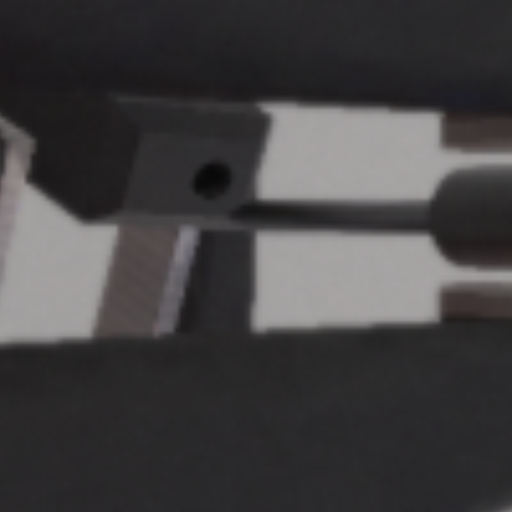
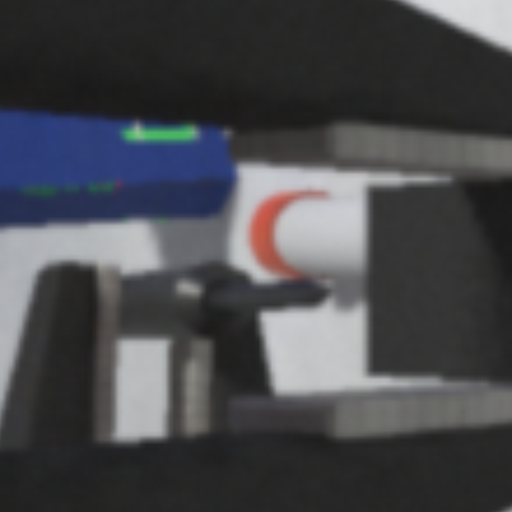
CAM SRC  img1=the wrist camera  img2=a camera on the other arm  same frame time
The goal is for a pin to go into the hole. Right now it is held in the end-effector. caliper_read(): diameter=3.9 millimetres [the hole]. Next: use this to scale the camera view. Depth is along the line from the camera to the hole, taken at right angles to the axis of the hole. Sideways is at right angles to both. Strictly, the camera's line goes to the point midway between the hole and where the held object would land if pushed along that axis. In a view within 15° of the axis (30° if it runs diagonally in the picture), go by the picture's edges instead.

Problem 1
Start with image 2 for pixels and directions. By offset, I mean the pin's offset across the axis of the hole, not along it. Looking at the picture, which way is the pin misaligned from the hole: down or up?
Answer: Down
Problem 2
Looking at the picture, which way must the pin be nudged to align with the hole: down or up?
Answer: Up
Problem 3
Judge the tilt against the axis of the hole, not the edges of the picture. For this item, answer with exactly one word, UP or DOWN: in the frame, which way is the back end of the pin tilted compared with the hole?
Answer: DOWN
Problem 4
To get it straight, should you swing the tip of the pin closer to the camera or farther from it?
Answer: farther
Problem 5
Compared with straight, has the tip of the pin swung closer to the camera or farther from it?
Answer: closer
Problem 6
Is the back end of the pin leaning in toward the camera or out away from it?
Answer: away
